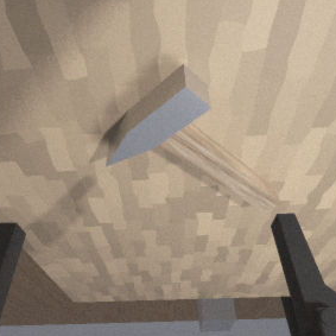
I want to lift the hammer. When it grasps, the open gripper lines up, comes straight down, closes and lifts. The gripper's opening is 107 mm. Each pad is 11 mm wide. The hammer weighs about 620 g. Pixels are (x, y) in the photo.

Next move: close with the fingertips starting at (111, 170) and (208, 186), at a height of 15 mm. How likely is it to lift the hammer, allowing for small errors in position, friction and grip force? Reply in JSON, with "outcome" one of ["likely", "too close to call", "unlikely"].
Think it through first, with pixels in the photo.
Way in: clear.
Between the pads: nothing. They close 13 mm to the side of it.
Answer: {"outcome": "unlikely"}
